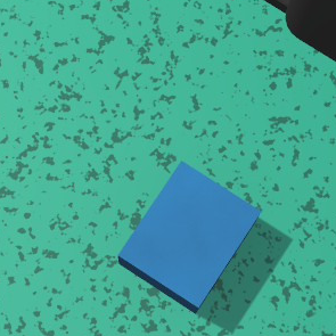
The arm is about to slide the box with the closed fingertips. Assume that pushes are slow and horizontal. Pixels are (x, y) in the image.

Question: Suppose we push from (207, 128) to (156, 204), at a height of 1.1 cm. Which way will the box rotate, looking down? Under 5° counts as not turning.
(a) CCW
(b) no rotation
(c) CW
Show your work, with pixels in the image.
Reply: In the image, it goes mostly down.
The center of mass is at (188, 238).
The push's line passes left of the center of mass.
Pushing down, left of the center of mass, turns it counterclockwise.
Answer: a
